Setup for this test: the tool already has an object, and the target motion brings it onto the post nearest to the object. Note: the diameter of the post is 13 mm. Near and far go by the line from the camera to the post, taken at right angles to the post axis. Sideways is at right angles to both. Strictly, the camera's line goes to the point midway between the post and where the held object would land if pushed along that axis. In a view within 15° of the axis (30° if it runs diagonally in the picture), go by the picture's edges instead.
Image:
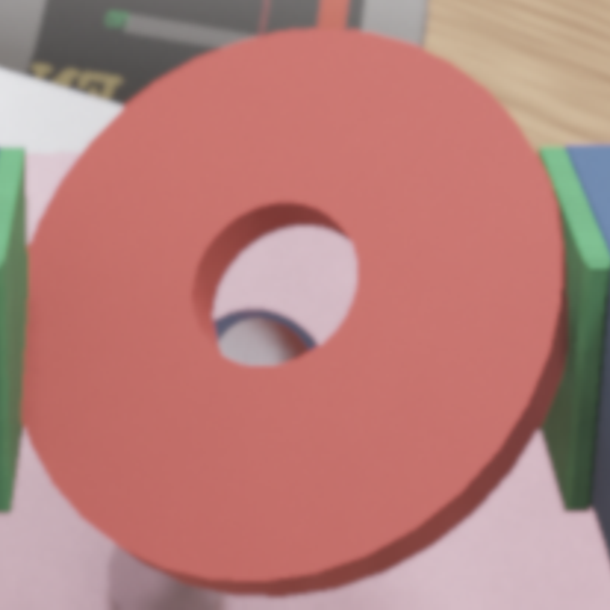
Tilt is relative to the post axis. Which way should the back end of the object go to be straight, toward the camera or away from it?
Away from the camera, by 16°.
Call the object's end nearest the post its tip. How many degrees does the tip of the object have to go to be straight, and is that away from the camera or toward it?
16°, toward the camera
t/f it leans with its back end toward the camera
true
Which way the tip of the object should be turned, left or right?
It should be turned to the left.
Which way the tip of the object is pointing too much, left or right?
It points too much to the right.
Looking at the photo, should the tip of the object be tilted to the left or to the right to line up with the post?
To the left.
